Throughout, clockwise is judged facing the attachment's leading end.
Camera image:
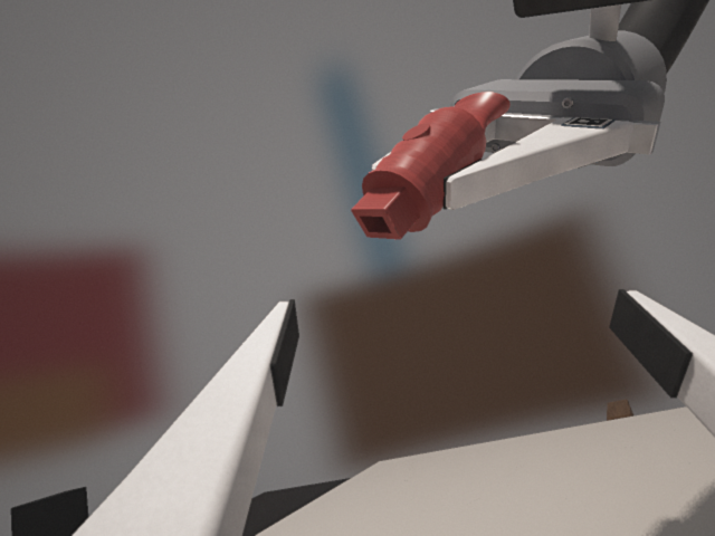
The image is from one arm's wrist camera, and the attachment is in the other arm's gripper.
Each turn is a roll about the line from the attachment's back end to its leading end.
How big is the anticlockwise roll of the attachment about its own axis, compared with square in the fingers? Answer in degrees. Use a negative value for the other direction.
+13.9
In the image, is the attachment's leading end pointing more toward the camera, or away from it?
toward
